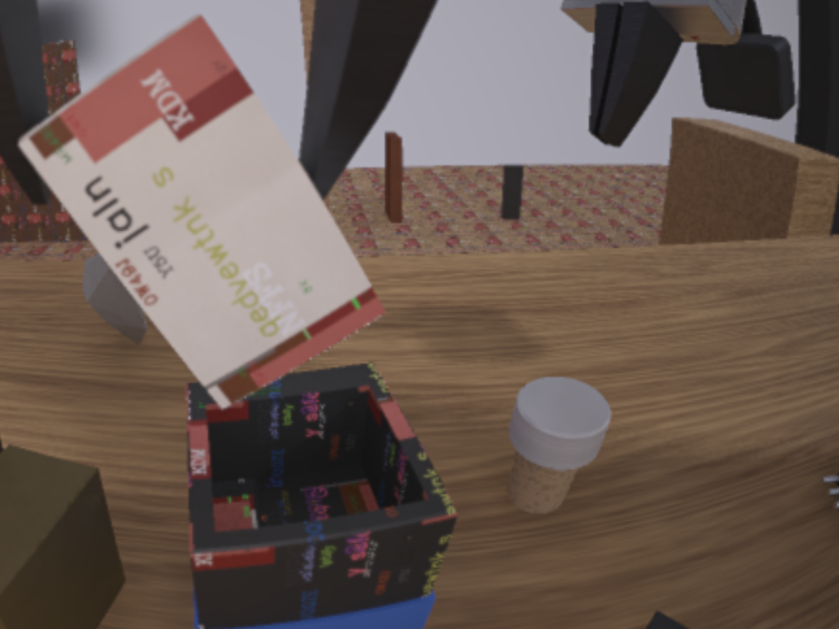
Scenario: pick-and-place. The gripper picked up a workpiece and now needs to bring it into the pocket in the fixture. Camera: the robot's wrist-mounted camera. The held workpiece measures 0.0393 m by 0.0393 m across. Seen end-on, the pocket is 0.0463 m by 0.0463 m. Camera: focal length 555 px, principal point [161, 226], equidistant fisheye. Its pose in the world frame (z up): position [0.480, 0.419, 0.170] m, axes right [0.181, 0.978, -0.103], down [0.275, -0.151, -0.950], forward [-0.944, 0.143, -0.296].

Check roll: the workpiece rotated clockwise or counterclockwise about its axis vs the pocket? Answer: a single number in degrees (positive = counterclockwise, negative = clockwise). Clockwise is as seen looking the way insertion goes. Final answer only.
0

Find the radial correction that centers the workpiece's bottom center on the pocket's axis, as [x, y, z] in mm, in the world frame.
[13.7, -0.8, 0.0]

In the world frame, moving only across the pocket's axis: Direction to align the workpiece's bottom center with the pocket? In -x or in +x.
+x

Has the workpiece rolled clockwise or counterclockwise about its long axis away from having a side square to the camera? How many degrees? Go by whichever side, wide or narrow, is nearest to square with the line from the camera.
Clockwise, 6°

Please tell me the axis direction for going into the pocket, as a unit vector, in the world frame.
[0.00, 0.00, -1.00]

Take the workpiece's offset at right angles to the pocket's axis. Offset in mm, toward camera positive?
-12.9 mm

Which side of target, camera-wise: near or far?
Far.

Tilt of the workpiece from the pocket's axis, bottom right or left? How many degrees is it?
Right, 28°

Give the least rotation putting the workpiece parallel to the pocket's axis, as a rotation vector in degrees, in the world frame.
[-28, 6, 0]
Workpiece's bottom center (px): [288, 321]
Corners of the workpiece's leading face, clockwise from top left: [215, 325], [335, 251], [383, 315], [226, 407]
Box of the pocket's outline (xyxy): [205, 385, 428, 531]
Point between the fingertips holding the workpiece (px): [176, 187]
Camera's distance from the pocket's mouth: 13.8 cm
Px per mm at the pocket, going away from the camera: 2.7
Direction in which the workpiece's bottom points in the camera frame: [0.57, 0.79, 0.23]
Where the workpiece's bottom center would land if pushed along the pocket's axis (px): [287, 417]
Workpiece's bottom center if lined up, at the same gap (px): [308, 349]
